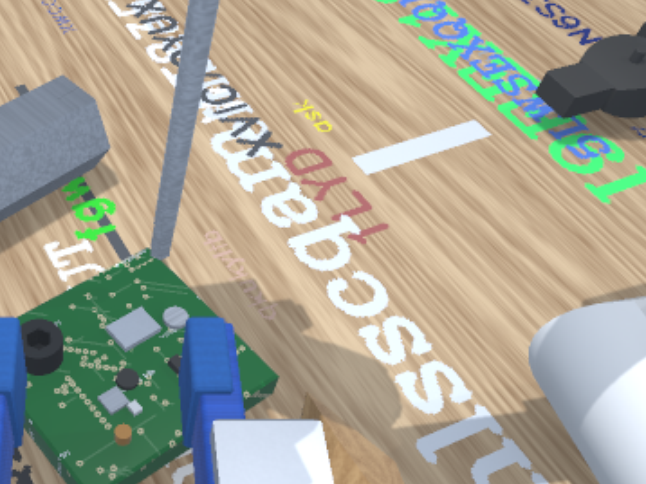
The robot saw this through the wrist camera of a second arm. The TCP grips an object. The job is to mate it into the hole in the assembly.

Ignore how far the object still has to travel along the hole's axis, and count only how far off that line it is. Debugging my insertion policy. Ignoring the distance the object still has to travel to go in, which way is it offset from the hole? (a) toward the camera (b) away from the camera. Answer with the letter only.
b
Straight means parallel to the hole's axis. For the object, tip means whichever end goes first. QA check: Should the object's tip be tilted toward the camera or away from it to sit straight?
The tip should be tilted 3° toward the camera.
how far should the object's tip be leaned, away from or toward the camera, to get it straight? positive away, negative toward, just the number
-3°
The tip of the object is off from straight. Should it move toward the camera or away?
toward
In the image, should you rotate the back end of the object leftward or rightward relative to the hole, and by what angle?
Leftward, 2°
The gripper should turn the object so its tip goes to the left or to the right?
So the tip goes to the right.
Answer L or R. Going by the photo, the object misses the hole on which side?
R
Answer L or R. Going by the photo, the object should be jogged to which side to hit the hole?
L
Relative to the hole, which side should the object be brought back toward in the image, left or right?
Left
